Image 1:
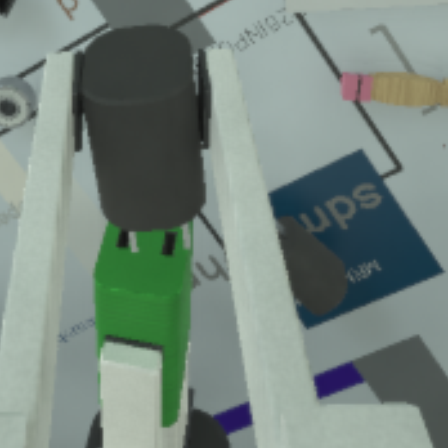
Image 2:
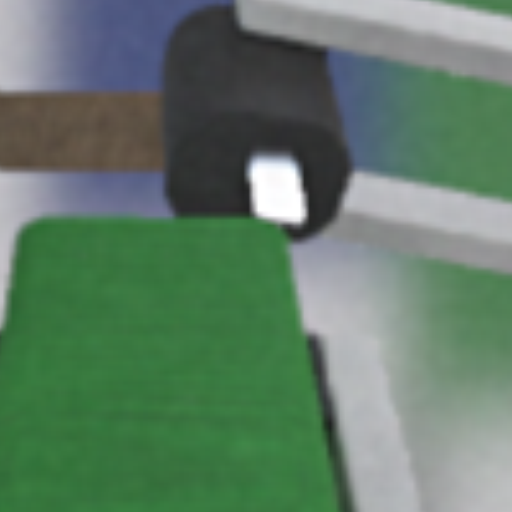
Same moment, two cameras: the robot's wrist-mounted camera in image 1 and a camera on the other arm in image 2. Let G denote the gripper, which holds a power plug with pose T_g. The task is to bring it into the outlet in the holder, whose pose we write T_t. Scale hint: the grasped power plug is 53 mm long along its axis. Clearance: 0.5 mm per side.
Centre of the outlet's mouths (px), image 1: (146, 239)
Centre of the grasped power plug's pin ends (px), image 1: (161, 240)
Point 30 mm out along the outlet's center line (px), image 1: (146, 157)
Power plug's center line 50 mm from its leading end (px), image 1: (137, 70)
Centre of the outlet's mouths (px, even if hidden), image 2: (155, 298)
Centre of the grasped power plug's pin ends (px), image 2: (268, 256)
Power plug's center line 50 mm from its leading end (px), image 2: (243, 73)
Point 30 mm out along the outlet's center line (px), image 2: (153, 181)
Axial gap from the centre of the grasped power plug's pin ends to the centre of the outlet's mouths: 20 mm
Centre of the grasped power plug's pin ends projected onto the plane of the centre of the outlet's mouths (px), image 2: (282, 342)
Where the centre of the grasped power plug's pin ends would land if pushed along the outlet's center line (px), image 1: (160, 297)
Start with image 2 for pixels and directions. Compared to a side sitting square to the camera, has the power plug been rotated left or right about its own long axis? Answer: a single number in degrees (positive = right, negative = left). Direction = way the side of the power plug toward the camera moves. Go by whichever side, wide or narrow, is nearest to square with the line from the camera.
20
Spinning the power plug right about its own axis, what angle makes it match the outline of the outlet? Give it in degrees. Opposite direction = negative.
-11
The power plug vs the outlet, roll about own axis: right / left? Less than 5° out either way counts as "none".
Right
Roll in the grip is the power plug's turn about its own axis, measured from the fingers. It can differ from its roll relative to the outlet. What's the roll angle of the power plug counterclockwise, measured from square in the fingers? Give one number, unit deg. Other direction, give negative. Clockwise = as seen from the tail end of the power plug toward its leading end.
-2
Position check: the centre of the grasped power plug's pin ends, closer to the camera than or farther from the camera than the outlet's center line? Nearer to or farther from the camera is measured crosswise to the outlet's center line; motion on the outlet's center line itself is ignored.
Farther
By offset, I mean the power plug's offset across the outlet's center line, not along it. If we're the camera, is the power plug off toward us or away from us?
away from us
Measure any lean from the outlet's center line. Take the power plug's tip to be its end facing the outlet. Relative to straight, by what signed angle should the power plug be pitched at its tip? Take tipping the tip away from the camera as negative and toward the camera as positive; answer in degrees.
+6°
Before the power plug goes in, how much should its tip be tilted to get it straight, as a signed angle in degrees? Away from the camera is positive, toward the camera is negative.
-6°
